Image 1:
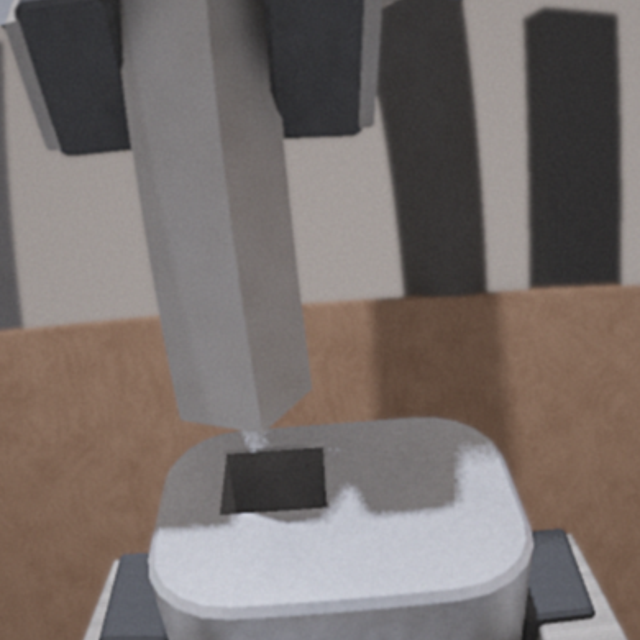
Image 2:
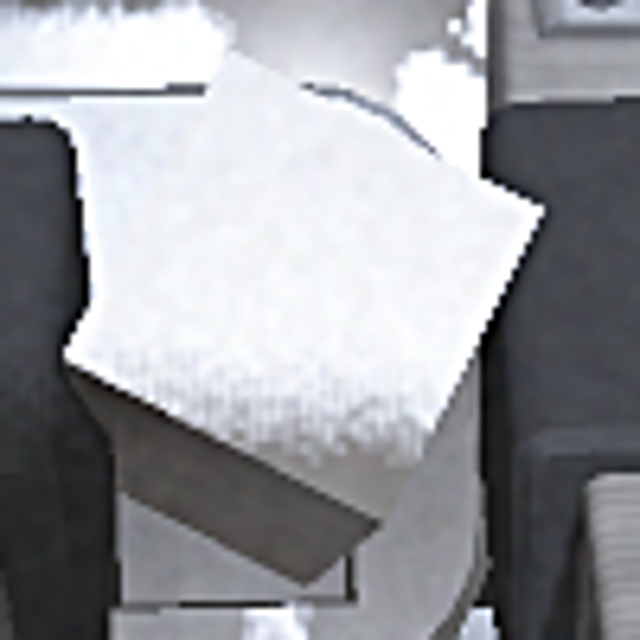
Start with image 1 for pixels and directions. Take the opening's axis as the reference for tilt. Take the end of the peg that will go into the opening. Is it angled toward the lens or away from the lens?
Toward the lens
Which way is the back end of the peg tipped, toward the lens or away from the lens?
Away from the lens
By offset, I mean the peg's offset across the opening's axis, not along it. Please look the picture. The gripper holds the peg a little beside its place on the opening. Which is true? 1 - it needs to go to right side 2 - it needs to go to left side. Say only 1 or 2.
1
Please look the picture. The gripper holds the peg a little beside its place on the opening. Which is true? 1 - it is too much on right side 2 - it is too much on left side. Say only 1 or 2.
2
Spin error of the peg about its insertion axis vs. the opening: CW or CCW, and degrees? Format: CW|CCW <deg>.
CW 29
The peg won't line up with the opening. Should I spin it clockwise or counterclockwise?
Spin it 29° counterclockwise.
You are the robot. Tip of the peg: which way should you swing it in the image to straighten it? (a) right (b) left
b
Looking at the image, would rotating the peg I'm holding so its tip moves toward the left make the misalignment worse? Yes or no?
No
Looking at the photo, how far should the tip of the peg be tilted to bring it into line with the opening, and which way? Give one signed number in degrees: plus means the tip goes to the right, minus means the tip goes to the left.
-2°
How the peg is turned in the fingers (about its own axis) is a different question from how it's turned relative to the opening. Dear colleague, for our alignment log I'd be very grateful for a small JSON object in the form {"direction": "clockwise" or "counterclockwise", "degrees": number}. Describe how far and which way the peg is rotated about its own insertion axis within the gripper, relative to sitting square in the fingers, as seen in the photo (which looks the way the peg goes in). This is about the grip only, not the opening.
{"direction": "clockwise", "degrees": 29}
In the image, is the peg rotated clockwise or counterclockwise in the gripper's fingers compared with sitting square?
clockwise
